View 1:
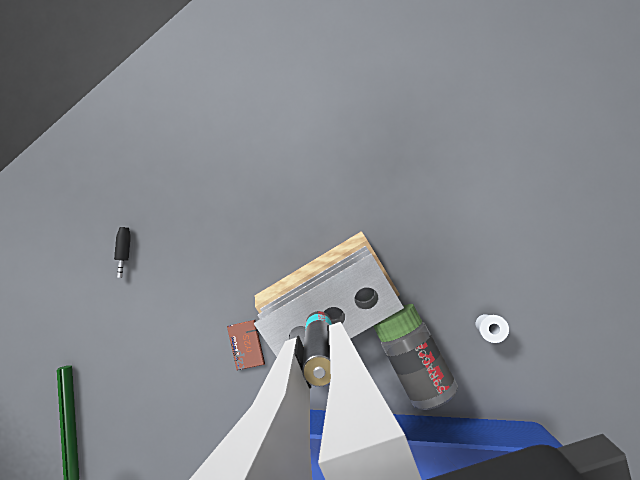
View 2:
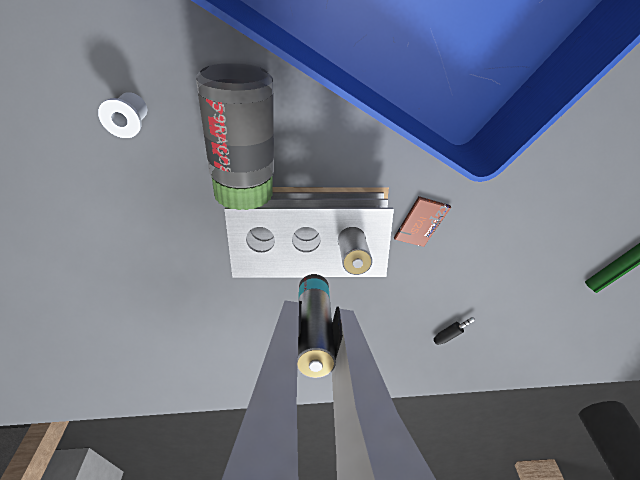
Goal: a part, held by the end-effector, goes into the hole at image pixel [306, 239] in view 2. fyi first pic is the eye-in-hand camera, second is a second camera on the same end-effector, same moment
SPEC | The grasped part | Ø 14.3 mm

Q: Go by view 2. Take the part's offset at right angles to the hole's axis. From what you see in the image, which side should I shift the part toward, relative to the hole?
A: The left
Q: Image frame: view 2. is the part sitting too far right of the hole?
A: yes
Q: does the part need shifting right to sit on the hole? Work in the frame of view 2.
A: no
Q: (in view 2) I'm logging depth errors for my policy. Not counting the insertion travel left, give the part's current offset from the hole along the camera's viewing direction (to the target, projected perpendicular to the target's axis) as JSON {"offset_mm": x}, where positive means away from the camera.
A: {"offset_mm": 12.0}
